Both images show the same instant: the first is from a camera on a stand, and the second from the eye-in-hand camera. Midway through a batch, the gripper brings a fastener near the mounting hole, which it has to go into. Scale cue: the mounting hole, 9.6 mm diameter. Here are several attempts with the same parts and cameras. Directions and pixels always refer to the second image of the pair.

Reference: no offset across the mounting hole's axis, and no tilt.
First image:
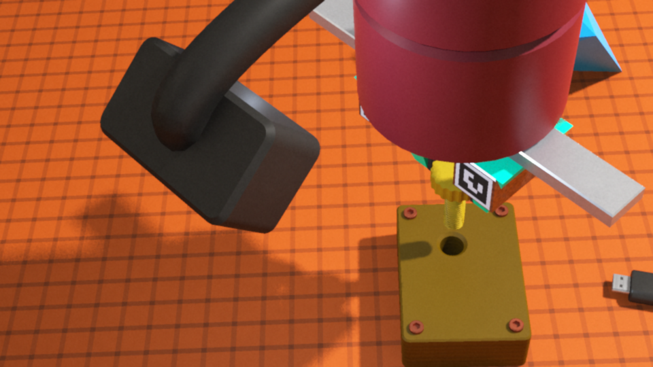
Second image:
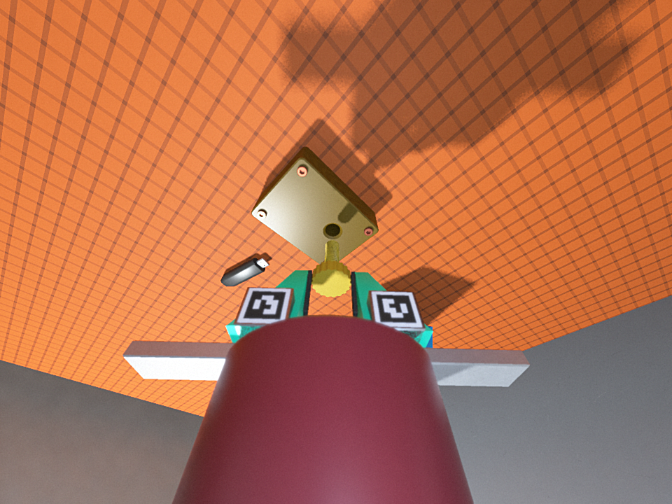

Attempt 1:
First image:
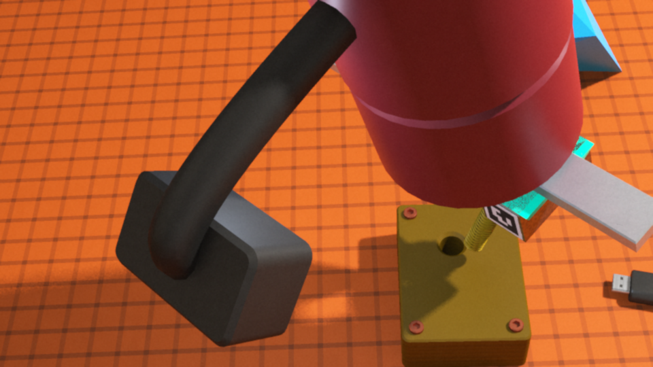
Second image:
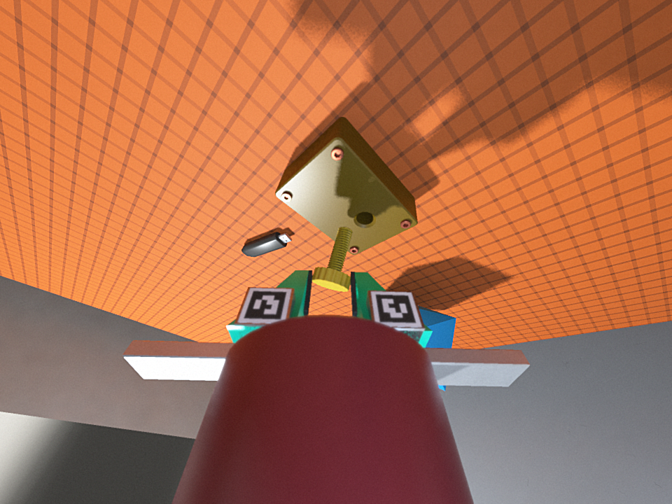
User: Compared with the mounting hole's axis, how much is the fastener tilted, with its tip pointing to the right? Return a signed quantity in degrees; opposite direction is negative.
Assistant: 9
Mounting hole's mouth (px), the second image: [364, 220]

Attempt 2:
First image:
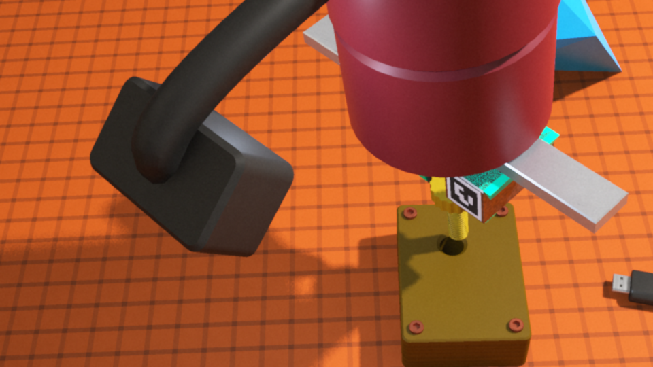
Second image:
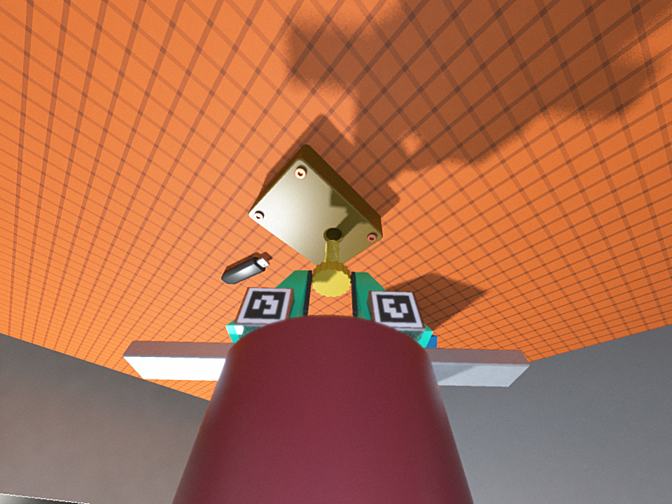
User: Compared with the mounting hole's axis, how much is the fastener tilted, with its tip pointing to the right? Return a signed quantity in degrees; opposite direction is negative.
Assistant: -3
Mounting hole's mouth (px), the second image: [333, 235]

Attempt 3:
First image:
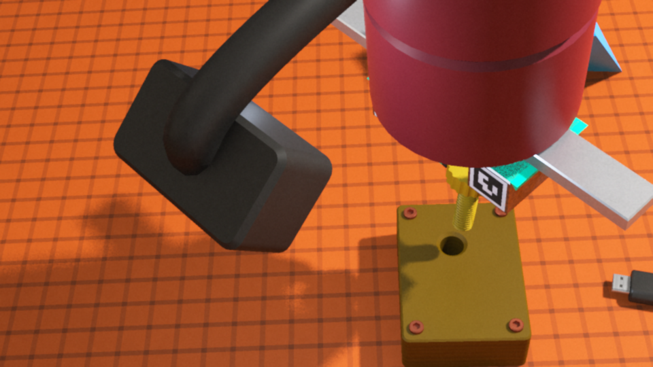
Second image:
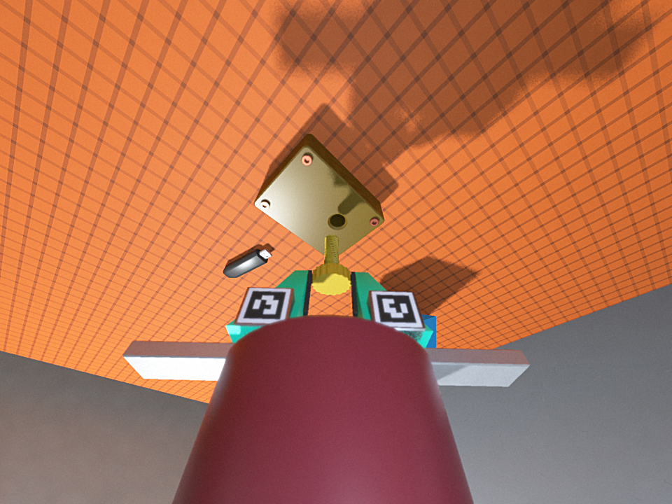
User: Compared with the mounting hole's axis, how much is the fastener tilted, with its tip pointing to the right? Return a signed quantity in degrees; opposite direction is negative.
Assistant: 0
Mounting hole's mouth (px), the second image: [337, 222]
